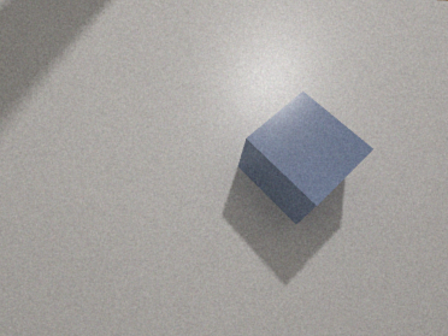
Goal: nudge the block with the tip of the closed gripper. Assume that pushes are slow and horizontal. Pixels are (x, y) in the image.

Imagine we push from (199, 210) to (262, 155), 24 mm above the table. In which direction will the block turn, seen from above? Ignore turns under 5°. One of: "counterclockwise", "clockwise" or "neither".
clockwise
